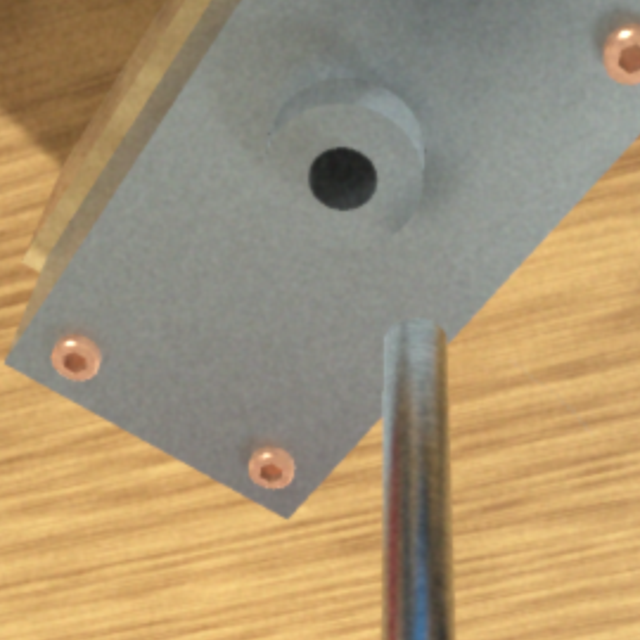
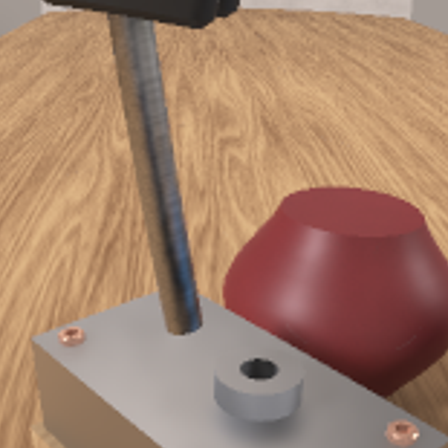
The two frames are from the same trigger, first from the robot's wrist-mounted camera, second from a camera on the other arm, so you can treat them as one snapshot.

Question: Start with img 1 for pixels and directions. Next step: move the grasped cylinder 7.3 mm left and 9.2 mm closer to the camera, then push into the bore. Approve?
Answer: Not yet. Swing the grasped cylinder's rear end 3° left and 8° closer to the camera, pivoting on its tip. Then make that move, and slide it straight in.
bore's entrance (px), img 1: (342, 179)
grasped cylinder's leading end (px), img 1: (415, 341)
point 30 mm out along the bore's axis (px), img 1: (315, 388)
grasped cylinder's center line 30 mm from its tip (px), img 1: (418, 630)
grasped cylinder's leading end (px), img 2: (184, 325)
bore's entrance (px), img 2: (259, 369)
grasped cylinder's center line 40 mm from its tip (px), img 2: (133, 38)
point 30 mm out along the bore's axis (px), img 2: (268, 179)
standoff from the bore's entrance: 9.7 mm
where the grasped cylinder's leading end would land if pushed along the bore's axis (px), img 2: (185, 383)
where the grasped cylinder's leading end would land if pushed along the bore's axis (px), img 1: (418, 279)
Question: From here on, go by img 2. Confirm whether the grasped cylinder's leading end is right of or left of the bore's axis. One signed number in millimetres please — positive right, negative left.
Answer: -11.0
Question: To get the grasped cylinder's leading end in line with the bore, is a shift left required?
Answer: no
